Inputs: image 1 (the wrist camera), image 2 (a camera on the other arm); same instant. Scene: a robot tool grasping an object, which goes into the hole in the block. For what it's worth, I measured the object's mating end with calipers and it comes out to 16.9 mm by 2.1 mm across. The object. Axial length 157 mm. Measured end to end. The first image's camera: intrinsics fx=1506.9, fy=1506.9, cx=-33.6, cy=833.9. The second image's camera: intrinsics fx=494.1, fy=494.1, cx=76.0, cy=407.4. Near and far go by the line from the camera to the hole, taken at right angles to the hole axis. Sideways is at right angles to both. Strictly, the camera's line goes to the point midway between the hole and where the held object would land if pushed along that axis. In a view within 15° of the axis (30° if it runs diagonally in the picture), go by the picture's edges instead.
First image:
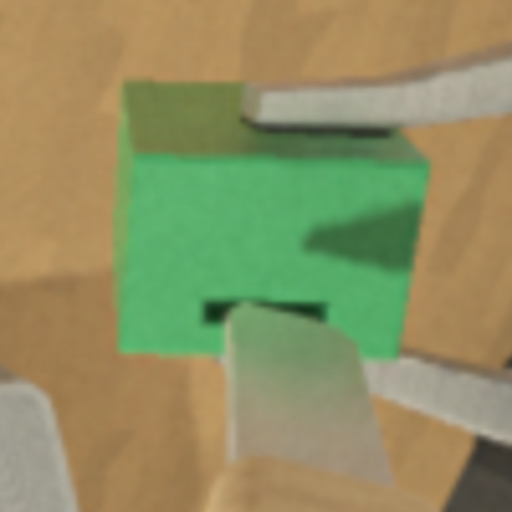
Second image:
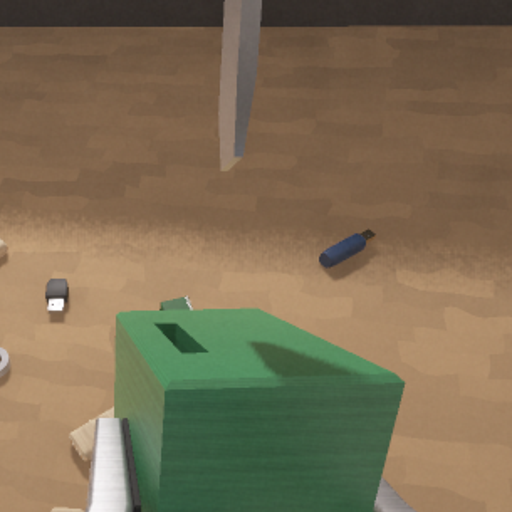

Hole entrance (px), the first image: [264, 313]
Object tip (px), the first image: [288, 317]
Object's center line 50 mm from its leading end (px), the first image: [307, 448]
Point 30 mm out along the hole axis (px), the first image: [287, 374]
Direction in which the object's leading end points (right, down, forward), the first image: [0.13, -0.56, 0.82]
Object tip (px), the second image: [230, 164]
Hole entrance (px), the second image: [178, 336]
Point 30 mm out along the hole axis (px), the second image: [193, 107]
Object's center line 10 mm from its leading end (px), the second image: [236, 78]
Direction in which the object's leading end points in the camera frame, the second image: [0.03, 0.95, 0.31]
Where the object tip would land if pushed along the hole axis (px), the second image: [214, 335]
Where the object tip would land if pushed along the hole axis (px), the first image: [270, 275]

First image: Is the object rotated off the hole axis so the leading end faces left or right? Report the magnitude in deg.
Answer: Right, 4 degrees

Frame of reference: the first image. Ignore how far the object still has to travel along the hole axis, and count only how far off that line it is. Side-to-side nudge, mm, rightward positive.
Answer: -3 mm

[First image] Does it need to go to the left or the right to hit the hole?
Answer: left

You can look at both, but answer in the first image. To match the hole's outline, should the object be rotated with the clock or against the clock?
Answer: against

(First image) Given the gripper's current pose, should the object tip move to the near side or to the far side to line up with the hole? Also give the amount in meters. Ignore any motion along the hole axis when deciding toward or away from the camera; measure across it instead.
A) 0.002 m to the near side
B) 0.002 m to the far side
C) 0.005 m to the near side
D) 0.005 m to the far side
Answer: D

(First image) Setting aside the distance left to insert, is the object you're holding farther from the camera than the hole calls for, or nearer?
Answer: Nearer

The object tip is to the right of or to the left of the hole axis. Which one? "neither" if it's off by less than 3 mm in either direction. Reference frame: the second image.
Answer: Right

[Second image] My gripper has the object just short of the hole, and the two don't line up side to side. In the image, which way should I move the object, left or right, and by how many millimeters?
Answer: Left, 5 mm
